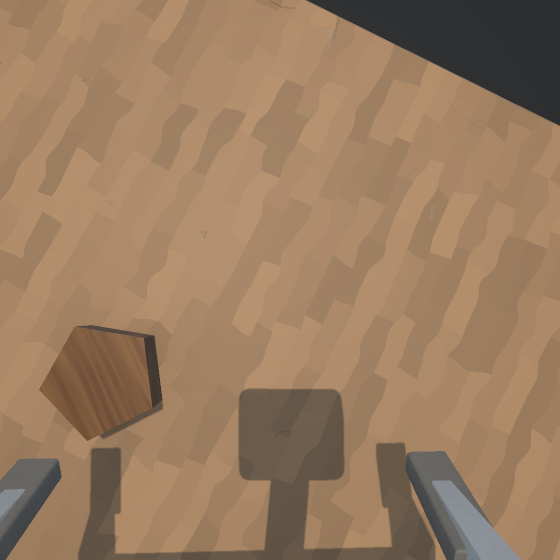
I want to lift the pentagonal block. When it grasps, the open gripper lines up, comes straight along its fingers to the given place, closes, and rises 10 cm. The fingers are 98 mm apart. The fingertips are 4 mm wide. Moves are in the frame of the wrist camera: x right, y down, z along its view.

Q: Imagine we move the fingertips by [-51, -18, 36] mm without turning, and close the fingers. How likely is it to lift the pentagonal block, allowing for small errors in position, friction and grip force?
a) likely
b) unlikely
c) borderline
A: a

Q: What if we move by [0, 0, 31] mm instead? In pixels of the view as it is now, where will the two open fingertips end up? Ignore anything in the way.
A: [110, 425] and [377, 421]

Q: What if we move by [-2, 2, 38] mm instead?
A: [112, 422] and [368, 418]
